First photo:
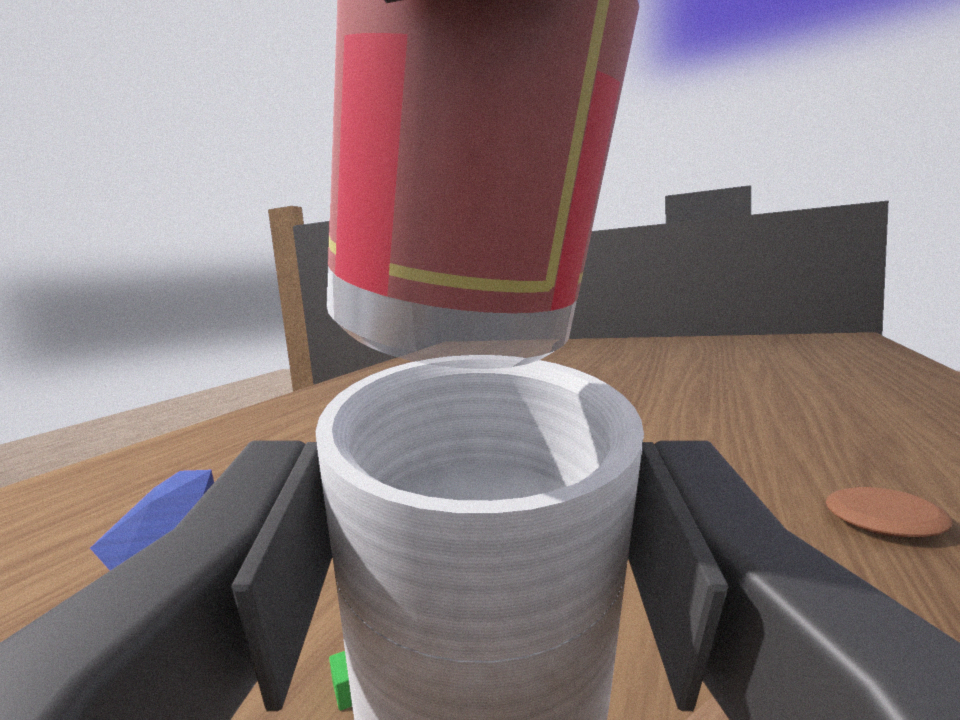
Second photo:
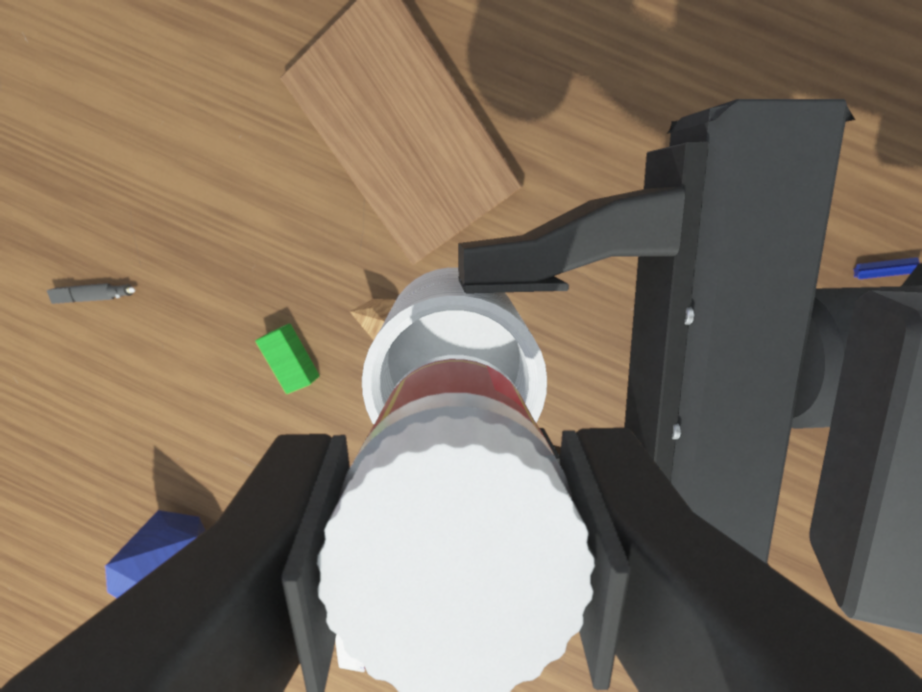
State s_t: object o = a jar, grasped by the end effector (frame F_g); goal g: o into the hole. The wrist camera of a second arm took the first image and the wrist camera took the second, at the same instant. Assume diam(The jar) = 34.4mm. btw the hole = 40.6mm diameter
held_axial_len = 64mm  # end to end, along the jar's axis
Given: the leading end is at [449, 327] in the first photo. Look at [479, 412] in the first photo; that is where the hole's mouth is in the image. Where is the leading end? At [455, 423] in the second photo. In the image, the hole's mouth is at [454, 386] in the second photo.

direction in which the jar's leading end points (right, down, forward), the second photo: [-0.01, -0.13, 0.99]
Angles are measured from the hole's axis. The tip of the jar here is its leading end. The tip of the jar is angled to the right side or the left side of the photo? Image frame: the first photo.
It is angled to the left side.
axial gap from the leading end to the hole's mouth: 14 mm
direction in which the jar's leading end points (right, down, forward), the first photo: [-0.14, 0.92, 0.36]
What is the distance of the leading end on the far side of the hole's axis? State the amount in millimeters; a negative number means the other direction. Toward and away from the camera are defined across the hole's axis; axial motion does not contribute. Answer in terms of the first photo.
0
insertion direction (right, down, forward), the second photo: [-0.02, -0.27, 0.96]
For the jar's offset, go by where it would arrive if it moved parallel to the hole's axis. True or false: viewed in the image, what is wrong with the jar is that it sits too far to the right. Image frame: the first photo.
False
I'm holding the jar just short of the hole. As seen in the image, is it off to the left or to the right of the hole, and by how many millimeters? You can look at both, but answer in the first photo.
To the left, 4 mm
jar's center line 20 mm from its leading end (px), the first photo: [467, 184]
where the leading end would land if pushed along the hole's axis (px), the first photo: [451, 412]
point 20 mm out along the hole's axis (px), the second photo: [455, 417]
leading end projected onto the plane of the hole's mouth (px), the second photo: [454, 402]
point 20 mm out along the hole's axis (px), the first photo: [479, 286]
